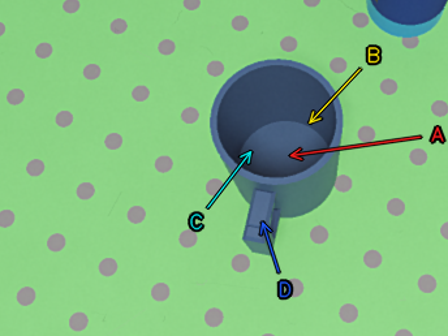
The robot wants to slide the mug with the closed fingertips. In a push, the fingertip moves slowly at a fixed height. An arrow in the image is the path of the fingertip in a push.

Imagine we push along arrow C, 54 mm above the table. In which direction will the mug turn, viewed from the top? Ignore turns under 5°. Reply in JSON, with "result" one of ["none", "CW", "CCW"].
{"result": "CW"}
